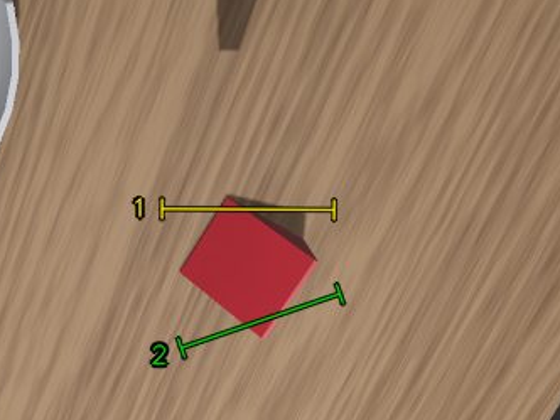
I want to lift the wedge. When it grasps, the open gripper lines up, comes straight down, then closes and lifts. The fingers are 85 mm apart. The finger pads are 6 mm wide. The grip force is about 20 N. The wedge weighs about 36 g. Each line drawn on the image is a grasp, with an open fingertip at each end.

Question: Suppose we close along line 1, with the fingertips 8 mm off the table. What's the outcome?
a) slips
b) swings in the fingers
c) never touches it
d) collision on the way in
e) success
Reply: a
